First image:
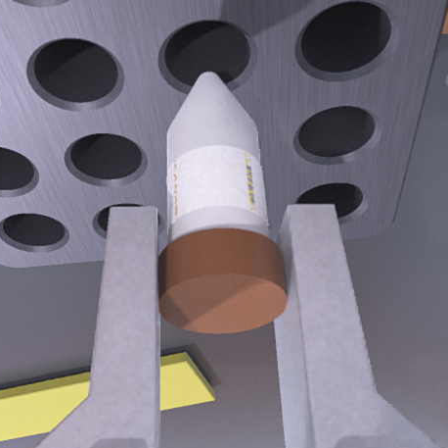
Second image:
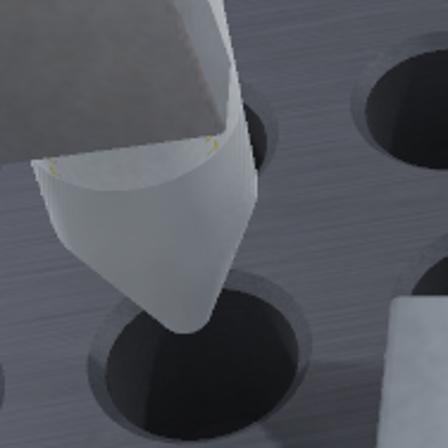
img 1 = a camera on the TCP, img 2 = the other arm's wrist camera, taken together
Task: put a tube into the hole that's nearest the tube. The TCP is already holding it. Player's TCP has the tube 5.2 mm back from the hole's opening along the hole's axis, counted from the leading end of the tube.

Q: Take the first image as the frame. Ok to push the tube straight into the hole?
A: Yes. It's lined up and straight, so push it straight in.
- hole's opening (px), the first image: (207, 60)
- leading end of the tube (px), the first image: (208, 80)
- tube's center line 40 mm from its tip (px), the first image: (219, 255)
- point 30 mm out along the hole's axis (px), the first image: (215, 179)
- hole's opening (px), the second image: (199, 352)
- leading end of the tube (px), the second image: (186, 314)
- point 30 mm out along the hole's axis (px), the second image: (133, 103)
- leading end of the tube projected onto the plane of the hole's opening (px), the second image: (196, 352)
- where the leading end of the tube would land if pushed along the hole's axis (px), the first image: (207, 61)
